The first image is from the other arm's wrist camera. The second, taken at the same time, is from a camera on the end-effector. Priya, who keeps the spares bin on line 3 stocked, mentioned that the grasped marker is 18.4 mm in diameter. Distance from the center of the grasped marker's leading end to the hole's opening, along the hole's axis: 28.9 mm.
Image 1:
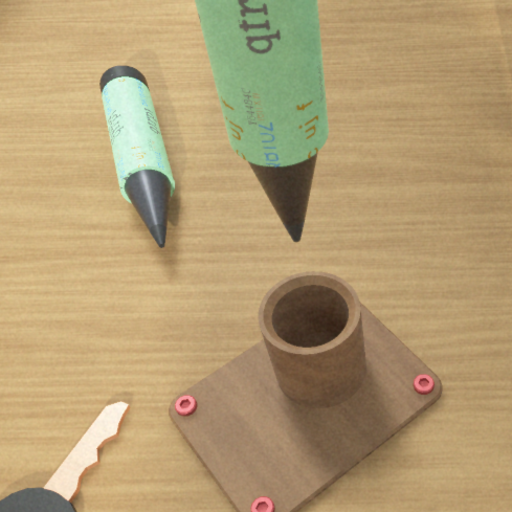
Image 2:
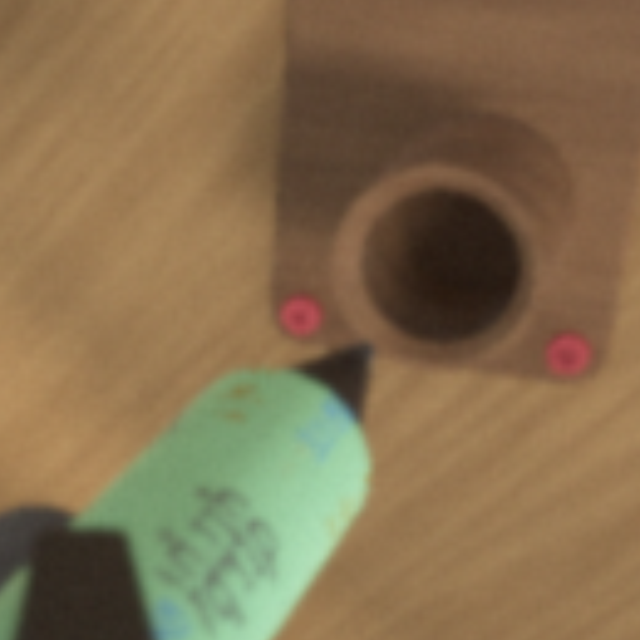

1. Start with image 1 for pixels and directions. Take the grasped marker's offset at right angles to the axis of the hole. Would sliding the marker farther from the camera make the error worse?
No

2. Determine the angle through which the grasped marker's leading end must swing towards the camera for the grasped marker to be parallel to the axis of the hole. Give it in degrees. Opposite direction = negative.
2

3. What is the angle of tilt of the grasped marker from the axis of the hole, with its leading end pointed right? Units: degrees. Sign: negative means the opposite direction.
-1

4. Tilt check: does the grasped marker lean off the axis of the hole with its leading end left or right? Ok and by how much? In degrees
1 deg left
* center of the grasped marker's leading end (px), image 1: [296, 239]
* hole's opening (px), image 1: [309, 310]
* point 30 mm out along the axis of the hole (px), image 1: [292, 231]
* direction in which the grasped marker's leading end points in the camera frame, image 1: [-0.01, 0.57, 0.82]
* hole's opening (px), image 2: [435, 272]
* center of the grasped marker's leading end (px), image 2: [365, 348]
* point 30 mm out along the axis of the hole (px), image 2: [377, 356]
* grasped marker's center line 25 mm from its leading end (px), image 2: [291, 438]
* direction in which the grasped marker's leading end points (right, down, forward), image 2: [0.43, -0.45, 0.78]
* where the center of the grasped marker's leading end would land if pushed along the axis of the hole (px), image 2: [423, 268]
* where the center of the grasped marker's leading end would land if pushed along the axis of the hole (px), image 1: [312, 315]

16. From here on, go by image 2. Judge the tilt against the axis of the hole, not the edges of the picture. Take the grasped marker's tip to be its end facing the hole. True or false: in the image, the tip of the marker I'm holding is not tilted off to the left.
True
